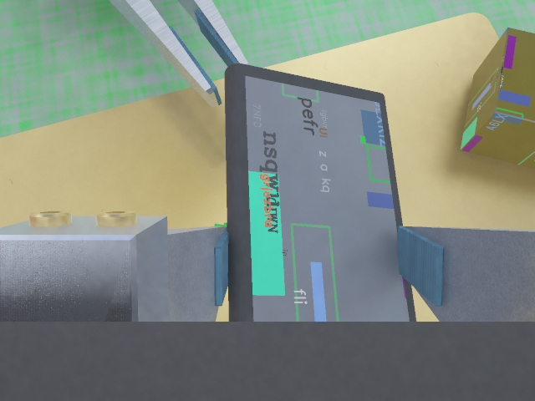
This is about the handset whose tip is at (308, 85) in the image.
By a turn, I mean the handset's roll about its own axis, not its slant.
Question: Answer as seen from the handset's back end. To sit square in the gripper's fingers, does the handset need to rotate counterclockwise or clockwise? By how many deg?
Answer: Counterclockwise, 23°
